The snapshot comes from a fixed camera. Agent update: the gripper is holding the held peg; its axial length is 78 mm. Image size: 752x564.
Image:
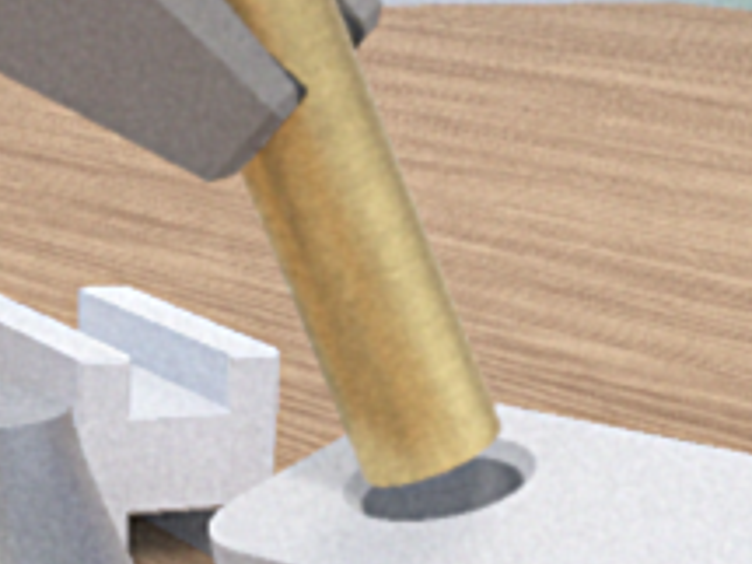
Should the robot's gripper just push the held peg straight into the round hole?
No. Swing the held peg's tail end 11 degrees to the right and 5 degrees toward the viewer, pivoting on its tip. Then slide it straight in.
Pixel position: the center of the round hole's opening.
[439, 477]
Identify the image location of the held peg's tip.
[432, 451]
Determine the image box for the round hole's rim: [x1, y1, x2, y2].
[358, 442, 521, 514]
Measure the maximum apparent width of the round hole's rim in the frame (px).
165
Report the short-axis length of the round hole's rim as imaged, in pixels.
66
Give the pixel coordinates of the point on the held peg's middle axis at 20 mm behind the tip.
[352, 249]
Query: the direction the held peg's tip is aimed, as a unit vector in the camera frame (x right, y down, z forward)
[0.36, 0.91, 0.21]
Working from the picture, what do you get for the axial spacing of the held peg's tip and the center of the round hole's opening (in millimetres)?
2.6
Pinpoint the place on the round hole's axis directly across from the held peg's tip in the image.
[434, 451]
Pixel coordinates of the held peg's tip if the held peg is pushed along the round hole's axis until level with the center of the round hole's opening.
[438, 478]
